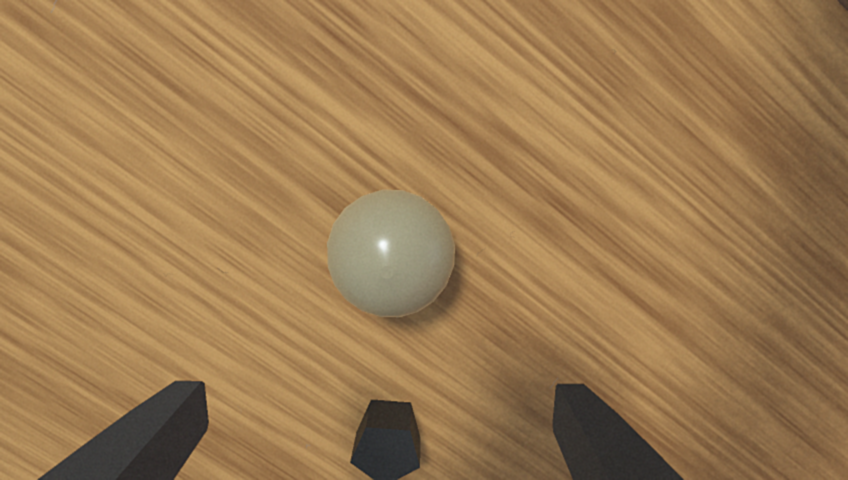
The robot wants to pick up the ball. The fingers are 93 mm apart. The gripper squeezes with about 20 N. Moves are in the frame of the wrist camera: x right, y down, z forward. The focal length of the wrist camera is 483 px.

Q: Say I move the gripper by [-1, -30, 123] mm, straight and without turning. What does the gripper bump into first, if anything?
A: Nothing

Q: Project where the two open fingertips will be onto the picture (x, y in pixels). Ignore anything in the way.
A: [311, 266] and [489, 268]

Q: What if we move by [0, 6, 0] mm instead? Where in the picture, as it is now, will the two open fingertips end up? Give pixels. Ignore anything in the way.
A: [206, 426] and [553, 428]

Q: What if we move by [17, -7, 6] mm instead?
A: [277, 371] and [609, 374]

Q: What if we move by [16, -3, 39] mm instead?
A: [303, 355] and [570, 357]
